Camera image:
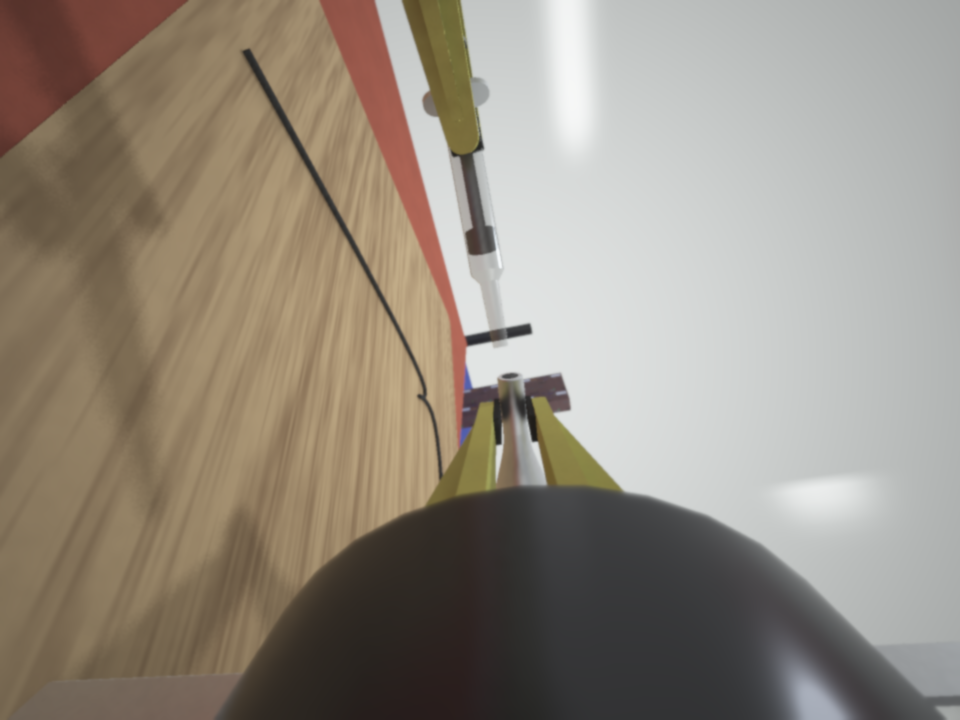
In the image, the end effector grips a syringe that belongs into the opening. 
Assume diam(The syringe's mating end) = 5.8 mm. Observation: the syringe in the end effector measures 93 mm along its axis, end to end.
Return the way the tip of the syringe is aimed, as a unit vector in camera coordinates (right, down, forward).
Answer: [0.18, 0.98, 0.01]

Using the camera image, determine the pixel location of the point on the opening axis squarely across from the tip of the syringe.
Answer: (505, 334)

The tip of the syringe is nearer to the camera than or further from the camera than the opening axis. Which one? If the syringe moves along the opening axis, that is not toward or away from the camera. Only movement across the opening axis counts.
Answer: nearer

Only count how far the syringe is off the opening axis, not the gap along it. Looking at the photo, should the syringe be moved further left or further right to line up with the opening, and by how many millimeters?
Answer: Further right, 1.9 mm

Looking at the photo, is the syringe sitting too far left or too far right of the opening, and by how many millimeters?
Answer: Too far left, 1.9 mm

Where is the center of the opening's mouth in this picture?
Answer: (509, 376)

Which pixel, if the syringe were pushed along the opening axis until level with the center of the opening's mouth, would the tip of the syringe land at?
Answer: (506, 393)

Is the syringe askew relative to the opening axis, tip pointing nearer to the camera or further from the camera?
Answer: nearer

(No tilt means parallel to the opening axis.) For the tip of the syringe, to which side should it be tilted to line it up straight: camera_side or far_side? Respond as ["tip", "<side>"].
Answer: ["tip", "far_side"]

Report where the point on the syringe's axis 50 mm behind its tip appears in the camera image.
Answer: (471, 186)

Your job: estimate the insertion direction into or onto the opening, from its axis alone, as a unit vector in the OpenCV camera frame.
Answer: [0.12, 0.95, 0.28]

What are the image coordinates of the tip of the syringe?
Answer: (500, 347)

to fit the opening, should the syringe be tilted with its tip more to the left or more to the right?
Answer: left

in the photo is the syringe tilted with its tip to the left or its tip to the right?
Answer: right
